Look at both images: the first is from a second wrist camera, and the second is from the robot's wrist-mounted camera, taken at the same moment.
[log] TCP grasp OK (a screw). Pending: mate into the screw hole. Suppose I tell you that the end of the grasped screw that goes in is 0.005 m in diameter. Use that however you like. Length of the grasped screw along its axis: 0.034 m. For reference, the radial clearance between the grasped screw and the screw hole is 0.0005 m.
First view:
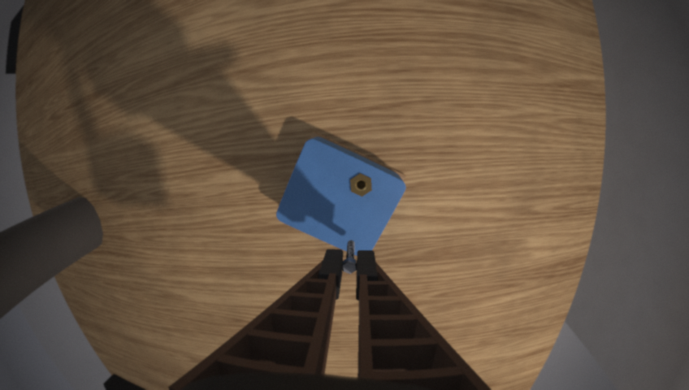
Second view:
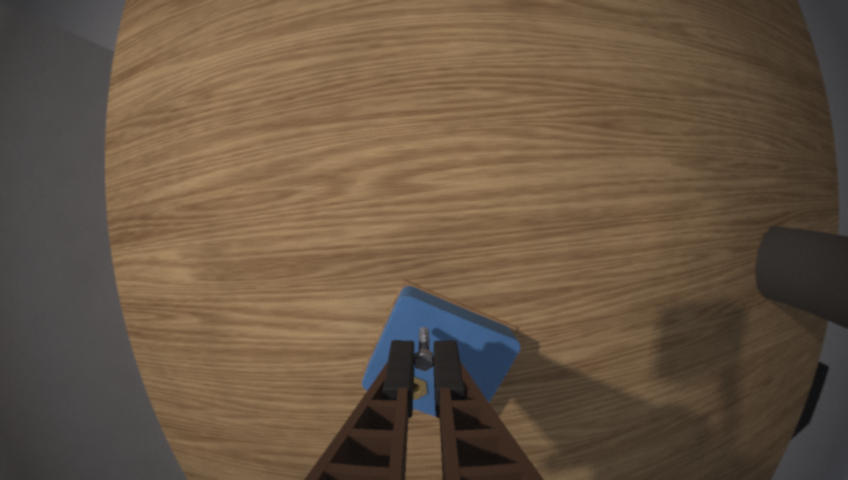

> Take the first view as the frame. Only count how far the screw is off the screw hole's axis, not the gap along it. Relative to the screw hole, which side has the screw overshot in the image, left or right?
Left
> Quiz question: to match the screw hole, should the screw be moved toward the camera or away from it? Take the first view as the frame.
Toward it
